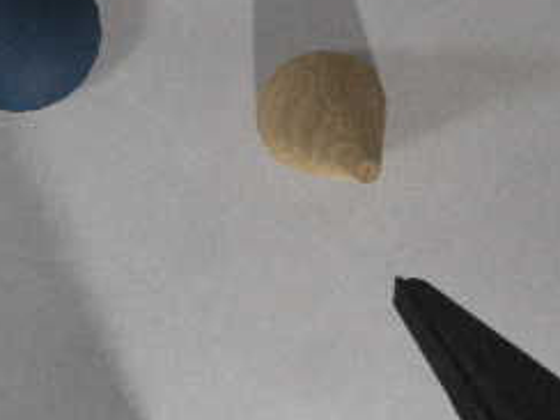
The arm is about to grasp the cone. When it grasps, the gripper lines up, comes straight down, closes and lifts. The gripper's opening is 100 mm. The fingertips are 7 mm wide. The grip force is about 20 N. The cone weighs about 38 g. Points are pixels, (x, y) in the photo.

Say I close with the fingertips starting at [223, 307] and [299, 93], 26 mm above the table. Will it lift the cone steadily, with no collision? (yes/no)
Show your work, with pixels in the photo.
Way in: clear.
The fingers overlap it by 4 mm from their tips.
They only catch its edge, so the first finger pushes it aside.
Answer: no
